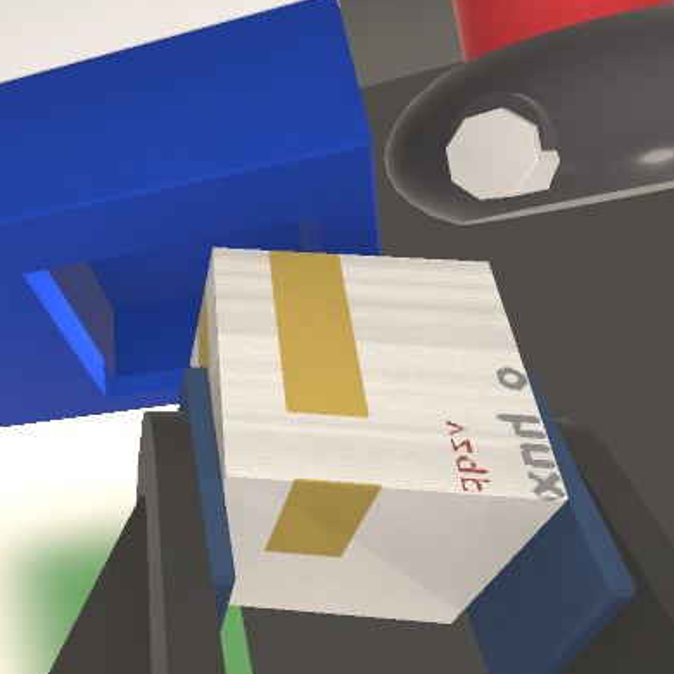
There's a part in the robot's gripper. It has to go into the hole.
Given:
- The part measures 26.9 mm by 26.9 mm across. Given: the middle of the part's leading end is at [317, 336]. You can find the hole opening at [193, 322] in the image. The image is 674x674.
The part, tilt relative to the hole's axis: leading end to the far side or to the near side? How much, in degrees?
far side, 8°
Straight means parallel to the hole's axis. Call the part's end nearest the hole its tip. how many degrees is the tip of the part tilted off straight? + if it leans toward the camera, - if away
-8°
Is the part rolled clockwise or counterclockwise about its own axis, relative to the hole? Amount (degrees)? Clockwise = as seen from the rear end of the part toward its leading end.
clockwise, 19°
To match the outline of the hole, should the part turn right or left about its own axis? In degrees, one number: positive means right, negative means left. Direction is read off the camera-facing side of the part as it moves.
-19
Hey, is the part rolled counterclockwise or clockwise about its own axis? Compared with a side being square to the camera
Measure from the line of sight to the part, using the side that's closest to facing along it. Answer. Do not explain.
clockwise
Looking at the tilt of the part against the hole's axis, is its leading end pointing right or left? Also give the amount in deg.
right, 1°
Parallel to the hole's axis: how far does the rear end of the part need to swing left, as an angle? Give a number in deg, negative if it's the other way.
-1
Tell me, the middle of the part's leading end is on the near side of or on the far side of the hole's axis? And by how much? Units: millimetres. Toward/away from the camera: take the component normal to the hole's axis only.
near side, 3.9 mm
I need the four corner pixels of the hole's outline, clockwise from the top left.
[44, 280], [299, 232], [325, 360], [115, 390]
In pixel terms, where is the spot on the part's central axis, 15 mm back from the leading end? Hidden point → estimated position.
[335, 453]
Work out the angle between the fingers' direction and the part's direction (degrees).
6°
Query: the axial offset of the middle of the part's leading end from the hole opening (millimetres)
6.0 mm
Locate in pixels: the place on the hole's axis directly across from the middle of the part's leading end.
[197, 365]
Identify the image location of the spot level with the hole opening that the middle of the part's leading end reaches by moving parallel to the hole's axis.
[310, 292]
